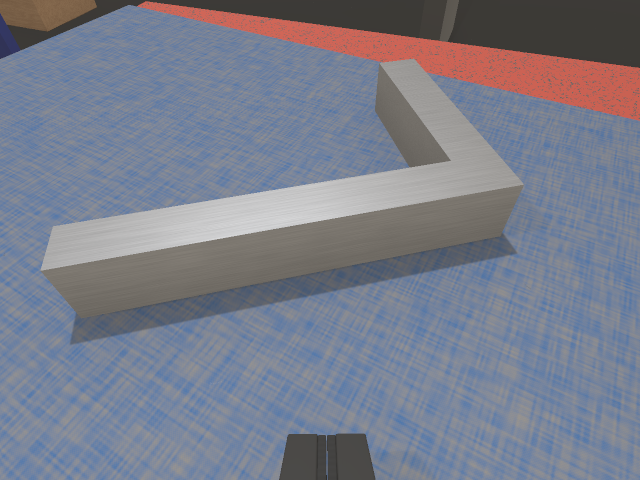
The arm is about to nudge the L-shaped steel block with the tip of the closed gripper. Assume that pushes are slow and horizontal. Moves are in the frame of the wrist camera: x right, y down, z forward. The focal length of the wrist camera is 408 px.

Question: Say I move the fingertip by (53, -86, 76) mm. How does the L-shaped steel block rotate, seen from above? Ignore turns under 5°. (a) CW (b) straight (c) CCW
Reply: c

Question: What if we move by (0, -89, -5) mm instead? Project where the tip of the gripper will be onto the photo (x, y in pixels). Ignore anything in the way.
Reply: (327, 84)
